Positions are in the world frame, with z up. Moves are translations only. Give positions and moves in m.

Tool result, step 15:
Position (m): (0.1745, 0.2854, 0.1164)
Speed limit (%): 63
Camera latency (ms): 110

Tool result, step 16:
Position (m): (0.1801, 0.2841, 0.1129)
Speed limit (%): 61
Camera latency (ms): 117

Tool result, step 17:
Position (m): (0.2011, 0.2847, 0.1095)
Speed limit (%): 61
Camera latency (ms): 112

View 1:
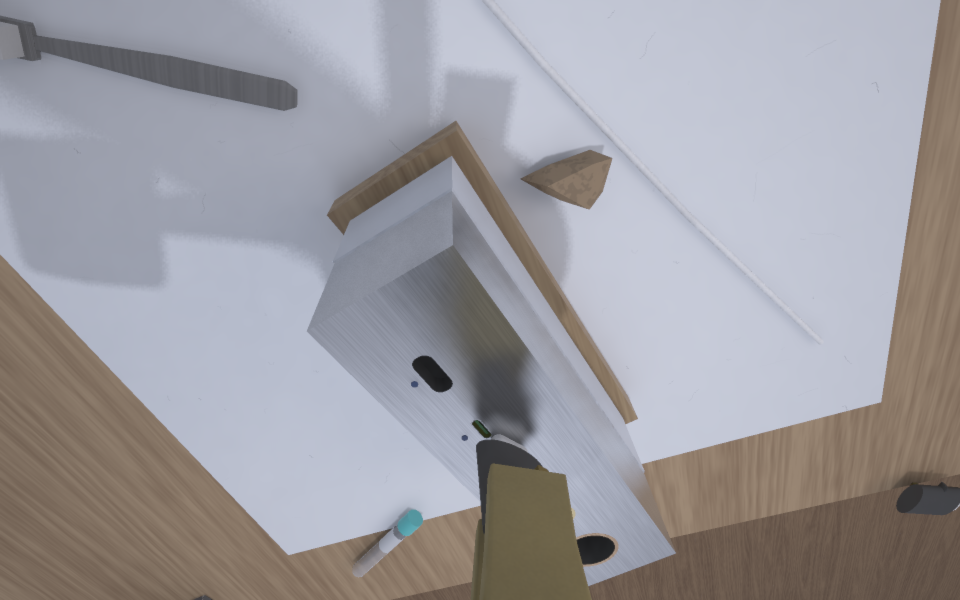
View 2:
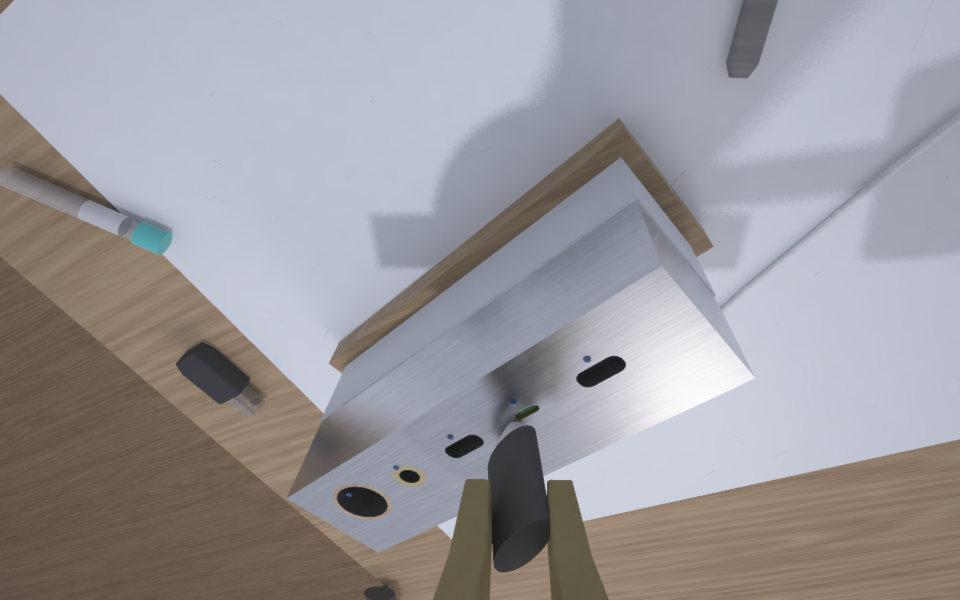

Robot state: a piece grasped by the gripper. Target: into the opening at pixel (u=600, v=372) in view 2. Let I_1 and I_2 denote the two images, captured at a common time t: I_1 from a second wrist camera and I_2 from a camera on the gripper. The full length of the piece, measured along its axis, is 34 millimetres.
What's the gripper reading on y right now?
0.2847 m
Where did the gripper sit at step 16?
(0.1801, 0.2841, 0.1129)
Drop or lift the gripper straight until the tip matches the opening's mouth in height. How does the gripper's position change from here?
(0.0000, 0.0000, -0.0014)
